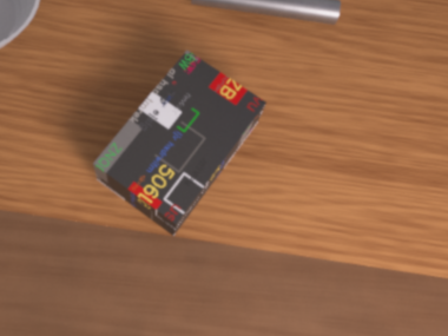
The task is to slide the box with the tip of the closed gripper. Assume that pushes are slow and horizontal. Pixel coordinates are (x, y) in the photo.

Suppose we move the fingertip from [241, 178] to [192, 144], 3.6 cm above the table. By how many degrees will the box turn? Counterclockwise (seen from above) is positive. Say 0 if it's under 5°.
0
